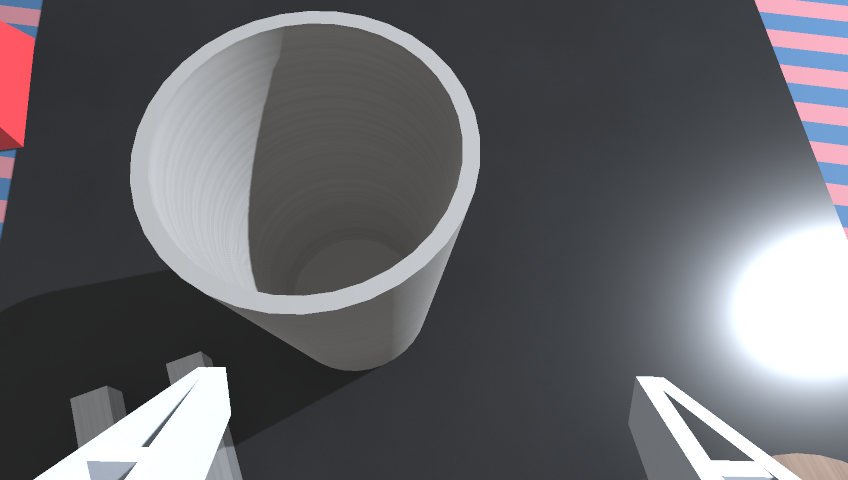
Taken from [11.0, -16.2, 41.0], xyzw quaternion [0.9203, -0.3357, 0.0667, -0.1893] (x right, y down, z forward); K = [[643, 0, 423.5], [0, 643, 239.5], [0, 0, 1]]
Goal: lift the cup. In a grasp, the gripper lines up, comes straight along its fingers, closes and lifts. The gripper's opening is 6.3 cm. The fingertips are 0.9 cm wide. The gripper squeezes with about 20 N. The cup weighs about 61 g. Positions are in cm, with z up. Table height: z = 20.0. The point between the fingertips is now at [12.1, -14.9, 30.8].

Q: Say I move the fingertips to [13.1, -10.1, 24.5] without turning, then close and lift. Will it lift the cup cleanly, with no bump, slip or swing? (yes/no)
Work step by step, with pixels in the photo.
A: Open fingertips: [226, 272] and [456, 277]
Their height above the table: 4.5 cm
Way in: clear.
The fingers overlap it by 3.9 cm from their tips.
Width at the pads: 5.7 cm
Once gripped, the pads press on it about 15° from head-on.
Weight: about 61 g
Center of mass: [338, 245]
The pads can hold that.
Answer: yes

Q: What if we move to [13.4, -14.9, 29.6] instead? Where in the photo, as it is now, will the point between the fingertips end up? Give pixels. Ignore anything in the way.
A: [483, 360]

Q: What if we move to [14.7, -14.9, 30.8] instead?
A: [547, 294]

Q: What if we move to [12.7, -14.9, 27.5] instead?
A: [451, 403]

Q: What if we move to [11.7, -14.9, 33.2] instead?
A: [404, 382]

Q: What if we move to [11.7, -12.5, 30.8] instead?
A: [316, 298]

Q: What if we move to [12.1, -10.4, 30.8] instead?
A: [265, 198]

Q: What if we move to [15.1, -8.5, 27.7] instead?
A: [351, 134]
